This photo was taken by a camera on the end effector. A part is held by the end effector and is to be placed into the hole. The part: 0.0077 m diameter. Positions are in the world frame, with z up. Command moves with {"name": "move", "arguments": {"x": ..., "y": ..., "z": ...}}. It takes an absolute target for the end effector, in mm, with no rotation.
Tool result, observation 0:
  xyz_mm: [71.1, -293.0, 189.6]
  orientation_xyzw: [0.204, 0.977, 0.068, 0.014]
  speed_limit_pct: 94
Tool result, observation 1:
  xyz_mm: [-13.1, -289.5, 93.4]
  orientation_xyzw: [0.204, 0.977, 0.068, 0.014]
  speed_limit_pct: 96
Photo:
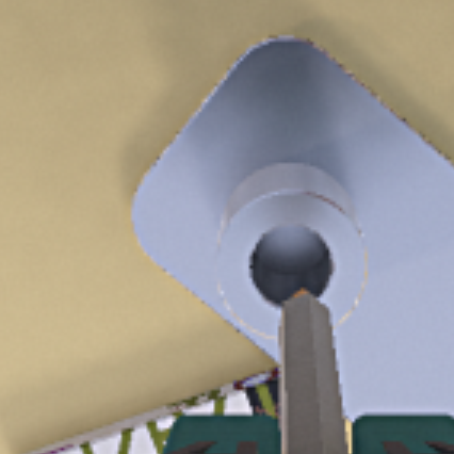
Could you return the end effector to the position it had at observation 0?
{"name": "move", "arguments": {"x": 71.1, "y": -293.0, "z": 189.6}}
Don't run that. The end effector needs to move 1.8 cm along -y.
{"name": "move", "arguments": {"x": -13.1, "y": -307.5, "z": 93.4}}
